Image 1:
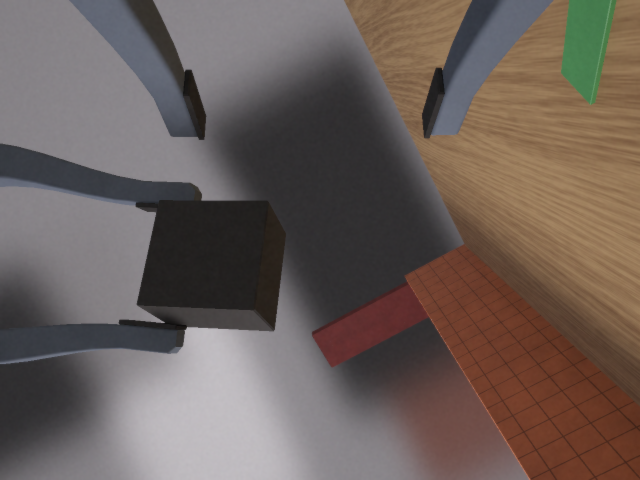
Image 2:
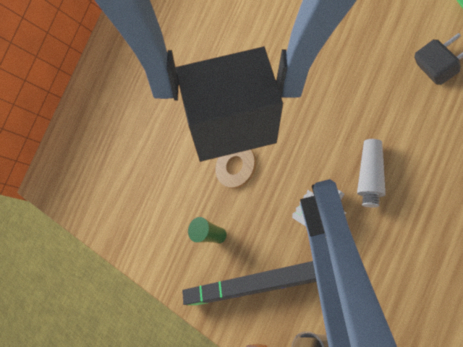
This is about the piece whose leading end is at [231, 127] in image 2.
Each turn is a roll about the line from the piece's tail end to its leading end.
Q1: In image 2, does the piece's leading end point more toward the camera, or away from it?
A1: away

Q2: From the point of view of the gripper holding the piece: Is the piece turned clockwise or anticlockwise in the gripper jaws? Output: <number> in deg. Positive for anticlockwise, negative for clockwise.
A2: +13
